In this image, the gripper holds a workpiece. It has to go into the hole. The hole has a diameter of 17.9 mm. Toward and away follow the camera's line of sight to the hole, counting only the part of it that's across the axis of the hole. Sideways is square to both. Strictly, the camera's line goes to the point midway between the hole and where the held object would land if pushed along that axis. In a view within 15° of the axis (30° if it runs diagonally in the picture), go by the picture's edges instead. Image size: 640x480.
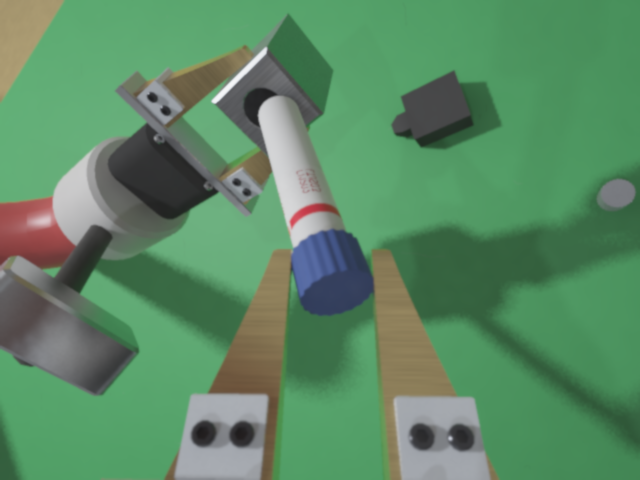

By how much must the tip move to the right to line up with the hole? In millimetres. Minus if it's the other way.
-6
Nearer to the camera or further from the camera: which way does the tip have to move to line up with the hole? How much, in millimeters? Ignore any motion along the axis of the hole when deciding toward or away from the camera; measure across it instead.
further, 4 mm
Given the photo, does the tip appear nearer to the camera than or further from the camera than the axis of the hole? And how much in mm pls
nearer, 4 mm
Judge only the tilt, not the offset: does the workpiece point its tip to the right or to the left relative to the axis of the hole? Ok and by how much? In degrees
left, 21 deg
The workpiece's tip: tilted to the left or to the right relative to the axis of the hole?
left
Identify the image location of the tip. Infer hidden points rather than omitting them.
(278, 113)
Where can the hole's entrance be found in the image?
(263, 109)
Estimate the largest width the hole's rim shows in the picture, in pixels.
43 px
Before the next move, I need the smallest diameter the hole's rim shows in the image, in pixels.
38 px
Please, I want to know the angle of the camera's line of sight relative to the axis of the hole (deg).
27 deg
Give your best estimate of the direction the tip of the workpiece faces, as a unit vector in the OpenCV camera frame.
[-0.24, -0.74, 0.63]
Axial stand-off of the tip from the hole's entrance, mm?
4 mm
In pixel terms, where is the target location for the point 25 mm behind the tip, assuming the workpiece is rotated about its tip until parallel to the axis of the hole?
(267, 142)
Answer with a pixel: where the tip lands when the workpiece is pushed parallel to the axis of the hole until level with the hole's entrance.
(280, 109)
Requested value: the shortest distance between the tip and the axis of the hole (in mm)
7 mm
